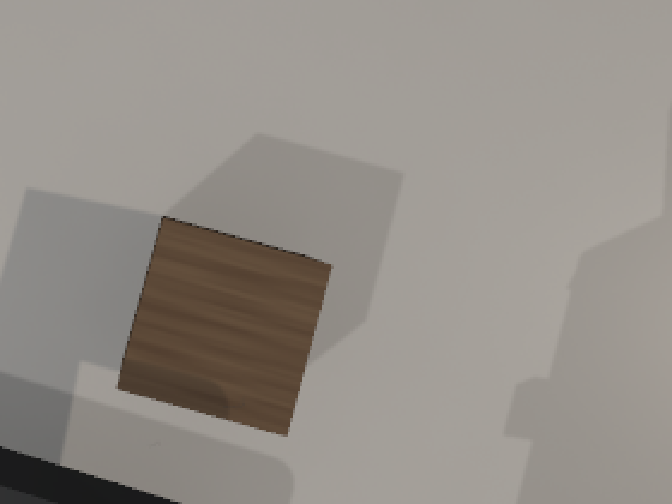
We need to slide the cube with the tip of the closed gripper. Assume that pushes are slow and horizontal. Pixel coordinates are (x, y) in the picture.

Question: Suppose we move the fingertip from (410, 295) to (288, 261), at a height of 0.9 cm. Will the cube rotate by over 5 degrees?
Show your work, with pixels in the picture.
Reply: In the picture, it goes mostly left.
The center of mass is at (218, 315). Projected to the push's height, it's at (216, 311).
The push's line passes above the center of mass.
Pushing left, above the center of mass, turns it counterclockwise.
Answer: Yes.
